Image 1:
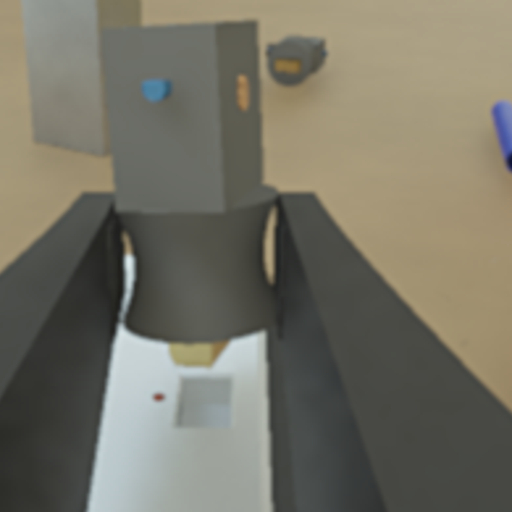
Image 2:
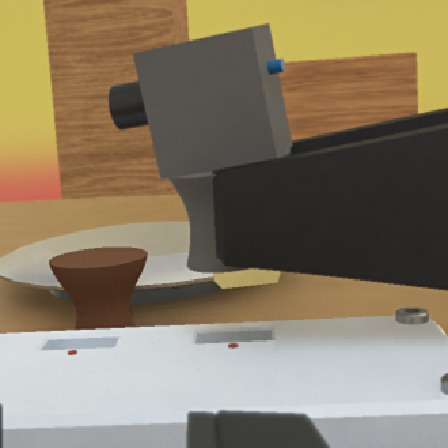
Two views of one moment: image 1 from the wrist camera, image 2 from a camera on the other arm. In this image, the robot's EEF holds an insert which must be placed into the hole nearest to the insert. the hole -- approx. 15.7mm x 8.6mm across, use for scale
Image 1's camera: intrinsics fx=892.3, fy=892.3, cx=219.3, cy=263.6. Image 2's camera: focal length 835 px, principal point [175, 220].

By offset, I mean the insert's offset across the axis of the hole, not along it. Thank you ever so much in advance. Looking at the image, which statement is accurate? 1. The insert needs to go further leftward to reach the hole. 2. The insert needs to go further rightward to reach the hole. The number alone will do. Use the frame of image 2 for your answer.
1

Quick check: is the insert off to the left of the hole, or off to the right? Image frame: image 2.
It's off to the right.

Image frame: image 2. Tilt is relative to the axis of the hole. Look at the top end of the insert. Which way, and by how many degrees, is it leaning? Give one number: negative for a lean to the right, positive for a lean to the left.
+8.2°

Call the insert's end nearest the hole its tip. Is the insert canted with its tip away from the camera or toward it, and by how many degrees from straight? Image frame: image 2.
Tip away from the camera, 3.1°
